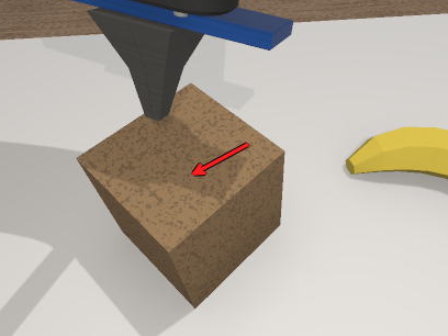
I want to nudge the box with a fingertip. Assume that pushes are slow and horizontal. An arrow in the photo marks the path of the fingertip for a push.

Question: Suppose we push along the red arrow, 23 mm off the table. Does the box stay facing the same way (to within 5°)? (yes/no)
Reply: no
